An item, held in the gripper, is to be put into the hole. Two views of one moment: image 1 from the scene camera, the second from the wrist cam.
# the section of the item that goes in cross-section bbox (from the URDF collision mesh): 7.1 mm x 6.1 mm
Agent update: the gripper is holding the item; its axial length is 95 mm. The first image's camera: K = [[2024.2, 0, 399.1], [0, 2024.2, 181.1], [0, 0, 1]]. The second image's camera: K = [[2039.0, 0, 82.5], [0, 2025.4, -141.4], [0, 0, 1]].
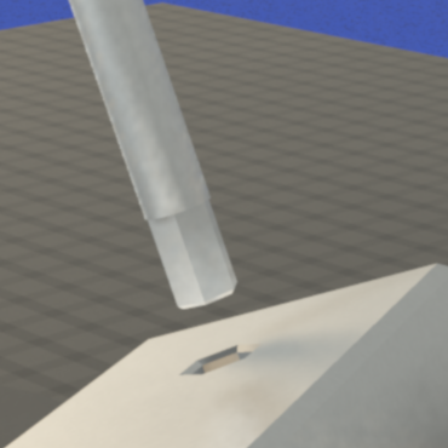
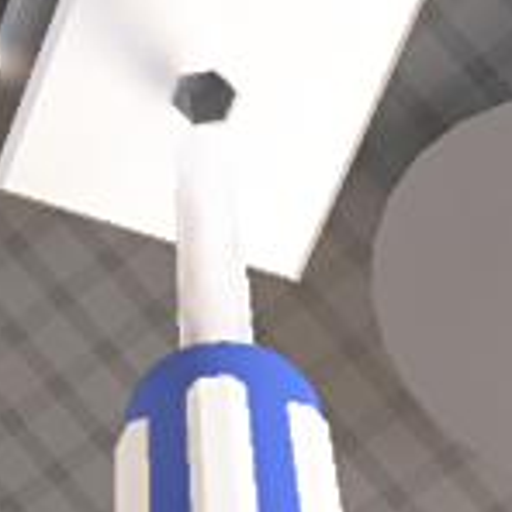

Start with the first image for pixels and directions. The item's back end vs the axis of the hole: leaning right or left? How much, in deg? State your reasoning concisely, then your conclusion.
Tip at (209, 297)
30 mm back along its center line: (114, 23)
If it were straight, that would be at (108, 25)
The difference has a component of 5.5 px right
At about 9.87 px/mm, that's 5.5 / 9.87 = 0.6 mm
Its back end leans asin(0.6 / 30) = 1° that way, so its tip points left
Answer: Right, 1°
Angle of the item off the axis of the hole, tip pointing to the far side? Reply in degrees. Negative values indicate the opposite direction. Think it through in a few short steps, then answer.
If it were straight, the item would be seen about 80° from end-on
It's seen about 80° from end-on
Its back end leans 80 - 80 = 0°
Answer: 0
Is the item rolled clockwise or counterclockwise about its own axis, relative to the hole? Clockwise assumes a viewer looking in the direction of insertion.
Counterclockwise
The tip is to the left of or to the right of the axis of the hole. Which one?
Right
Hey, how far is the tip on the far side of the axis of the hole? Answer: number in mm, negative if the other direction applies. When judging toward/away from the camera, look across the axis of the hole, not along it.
3.5
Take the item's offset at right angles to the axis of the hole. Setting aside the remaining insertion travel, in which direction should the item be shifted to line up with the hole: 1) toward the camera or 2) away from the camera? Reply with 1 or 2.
1
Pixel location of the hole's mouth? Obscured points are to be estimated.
(220, 359)
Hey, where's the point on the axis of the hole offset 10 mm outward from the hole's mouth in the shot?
(187, 269)
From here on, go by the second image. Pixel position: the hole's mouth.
(204, 100)
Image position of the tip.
(202, 151)
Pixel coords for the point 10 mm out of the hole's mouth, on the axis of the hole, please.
(209, 140)
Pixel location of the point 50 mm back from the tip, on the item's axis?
(221, 406)
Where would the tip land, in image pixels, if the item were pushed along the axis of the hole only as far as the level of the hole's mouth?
(199, 127)
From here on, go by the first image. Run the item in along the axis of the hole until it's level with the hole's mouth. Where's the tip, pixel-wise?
(228, 349)
